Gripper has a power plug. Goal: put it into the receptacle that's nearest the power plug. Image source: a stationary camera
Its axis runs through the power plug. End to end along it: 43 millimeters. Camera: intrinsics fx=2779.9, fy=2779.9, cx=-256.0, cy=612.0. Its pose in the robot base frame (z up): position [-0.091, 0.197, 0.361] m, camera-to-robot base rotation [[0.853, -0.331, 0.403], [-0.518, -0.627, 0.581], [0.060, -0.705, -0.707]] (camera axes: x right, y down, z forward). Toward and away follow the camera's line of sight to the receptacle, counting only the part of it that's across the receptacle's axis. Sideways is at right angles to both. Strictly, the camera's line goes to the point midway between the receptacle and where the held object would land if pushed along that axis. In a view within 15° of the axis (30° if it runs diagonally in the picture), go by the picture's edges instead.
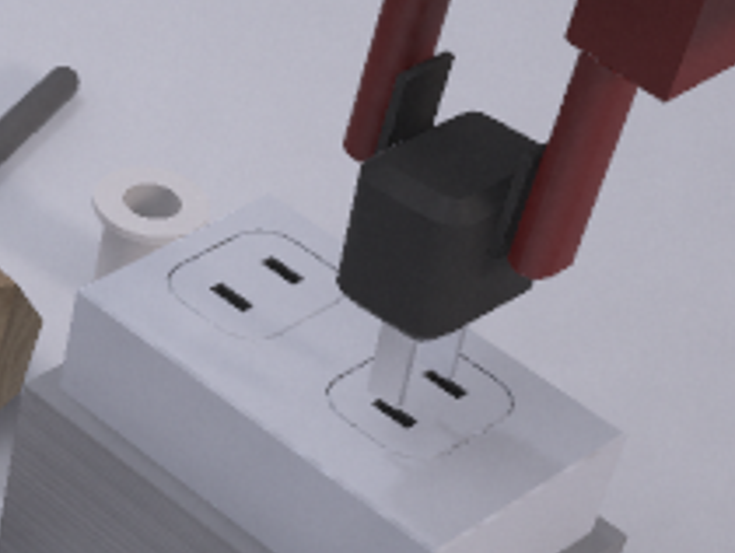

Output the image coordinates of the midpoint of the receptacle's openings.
(420, 398)
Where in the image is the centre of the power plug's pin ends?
(410, 385)
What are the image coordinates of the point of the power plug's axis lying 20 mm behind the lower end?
(434, 282)
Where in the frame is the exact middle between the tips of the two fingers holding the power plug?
(454, 205)
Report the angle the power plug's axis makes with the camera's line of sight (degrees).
55
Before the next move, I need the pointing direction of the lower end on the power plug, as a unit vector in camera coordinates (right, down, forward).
[-0.03, 0.75, 0.67]
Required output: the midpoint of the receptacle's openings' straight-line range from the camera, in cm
47.1 cm
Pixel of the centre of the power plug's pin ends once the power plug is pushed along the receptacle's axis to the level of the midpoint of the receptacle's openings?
(397, 427)
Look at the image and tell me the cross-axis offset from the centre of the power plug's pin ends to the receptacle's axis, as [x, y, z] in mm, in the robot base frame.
[8.2, 3.9, 0.0]
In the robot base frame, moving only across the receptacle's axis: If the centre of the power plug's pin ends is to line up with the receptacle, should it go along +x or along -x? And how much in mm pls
8.2 mm +x
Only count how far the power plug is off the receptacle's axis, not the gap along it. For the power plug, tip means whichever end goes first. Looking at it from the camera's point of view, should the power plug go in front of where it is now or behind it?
behind
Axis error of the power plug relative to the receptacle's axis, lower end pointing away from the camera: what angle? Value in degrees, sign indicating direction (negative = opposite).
-3
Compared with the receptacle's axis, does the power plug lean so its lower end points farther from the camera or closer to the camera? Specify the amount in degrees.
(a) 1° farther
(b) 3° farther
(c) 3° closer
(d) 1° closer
c
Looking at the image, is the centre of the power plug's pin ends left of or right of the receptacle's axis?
Left
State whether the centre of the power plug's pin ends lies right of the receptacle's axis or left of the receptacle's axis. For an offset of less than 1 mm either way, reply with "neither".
Left
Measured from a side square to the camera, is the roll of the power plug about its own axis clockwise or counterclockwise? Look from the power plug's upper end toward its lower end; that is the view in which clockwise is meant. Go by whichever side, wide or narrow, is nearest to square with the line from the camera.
Clockwise
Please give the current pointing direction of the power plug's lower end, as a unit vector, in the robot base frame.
[-0.01, -0.06, -1.00]
